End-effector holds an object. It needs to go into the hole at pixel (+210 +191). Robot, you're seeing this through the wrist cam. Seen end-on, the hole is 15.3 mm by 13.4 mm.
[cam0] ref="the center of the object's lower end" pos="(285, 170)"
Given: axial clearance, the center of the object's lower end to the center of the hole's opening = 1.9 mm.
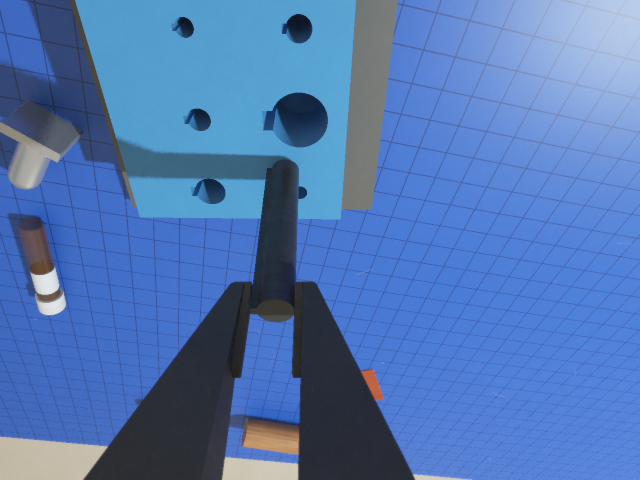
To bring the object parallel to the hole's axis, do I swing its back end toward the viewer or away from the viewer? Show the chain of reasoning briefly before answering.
If it were straight, the object would be seen about 30° from end-on
It's seen about 36° from end-on
Its back end leans 36 - 30 = 6° away from the viewer, so its leading end points toward the viewer
Final answer: toward
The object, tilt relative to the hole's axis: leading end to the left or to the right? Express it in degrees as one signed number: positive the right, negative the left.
-2
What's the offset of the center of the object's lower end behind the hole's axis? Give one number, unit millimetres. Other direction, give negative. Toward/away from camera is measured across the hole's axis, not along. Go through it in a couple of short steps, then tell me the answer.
Leading end at (285, 170), hole at (210, 191)
Gap along the axis ≈ 1.9 mm
Pushed straight in, it lands at (285, 168)
Its miss has a component of 39.9 px toward the viewer
Scale that way ≈ 1.95 px/mm
Offset = 39.9 / 1.95 = 20.5 mm
Final answer: -20.5
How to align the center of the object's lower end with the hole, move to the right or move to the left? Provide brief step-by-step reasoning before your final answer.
Leading end at (285, 170), hole at (210, 191)
Gap along the axis ≈ 1.9 mm
Pushed straight in, it lands at (285, 168)
Its miss has a component of 68.4 px to the right
Scale that way ≈ 2.32 px/mm
Offset = 68.4 / 2.32 = 29.5 mm
Final answer: left
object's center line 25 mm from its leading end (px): (282, 209)
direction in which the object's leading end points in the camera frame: [0.00, -0.72, 0.70]
